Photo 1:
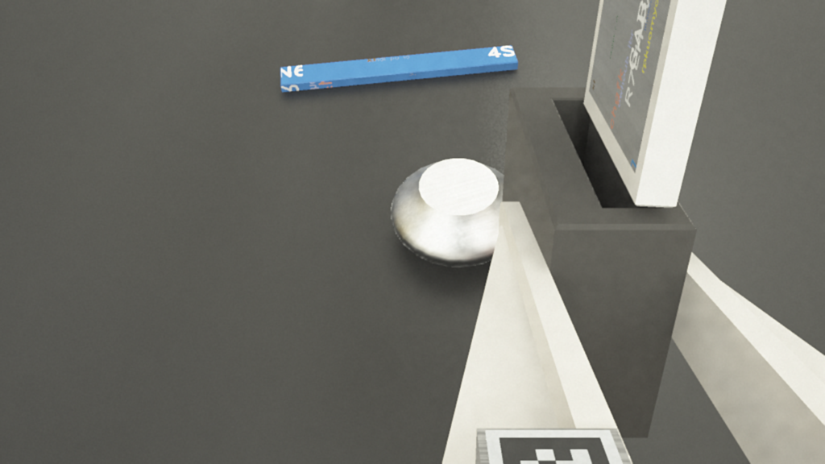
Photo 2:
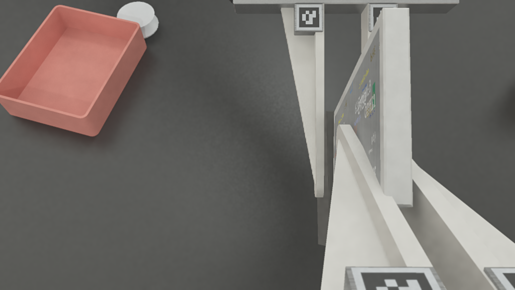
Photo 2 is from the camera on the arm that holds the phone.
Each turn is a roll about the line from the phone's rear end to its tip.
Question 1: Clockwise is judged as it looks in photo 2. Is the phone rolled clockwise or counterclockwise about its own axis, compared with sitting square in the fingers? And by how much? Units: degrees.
Clockwise, 2°
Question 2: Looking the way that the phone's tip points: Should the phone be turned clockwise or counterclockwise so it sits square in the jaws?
Counterclockwise
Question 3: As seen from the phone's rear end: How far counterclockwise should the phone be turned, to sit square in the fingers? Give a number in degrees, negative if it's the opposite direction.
2
